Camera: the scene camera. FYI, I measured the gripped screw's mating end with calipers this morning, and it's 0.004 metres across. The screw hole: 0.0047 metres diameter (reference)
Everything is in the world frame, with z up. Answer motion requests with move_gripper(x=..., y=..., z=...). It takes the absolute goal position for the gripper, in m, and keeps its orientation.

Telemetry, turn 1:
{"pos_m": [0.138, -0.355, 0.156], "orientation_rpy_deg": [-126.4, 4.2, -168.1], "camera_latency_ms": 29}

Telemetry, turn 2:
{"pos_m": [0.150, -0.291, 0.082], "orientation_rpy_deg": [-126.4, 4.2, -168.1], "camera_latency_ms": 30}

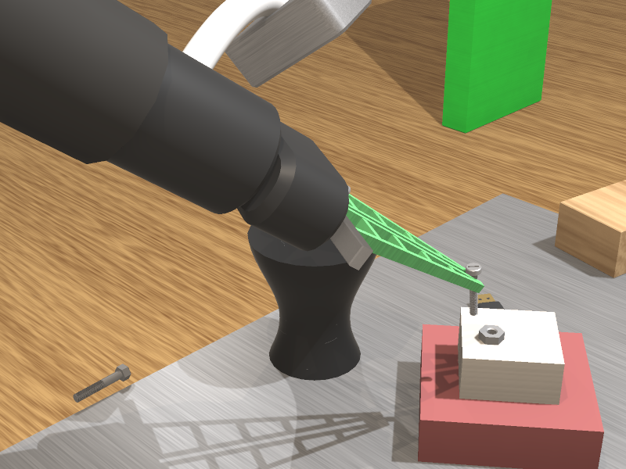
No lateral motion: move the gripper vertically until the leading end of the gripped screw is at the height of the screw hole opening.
move_gripper(x=0.150, y=-0.291, z=0.071)

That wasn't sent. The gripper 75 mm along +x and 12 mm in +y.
move_gripper(x=0.225, y=-0.279, z=0.082)
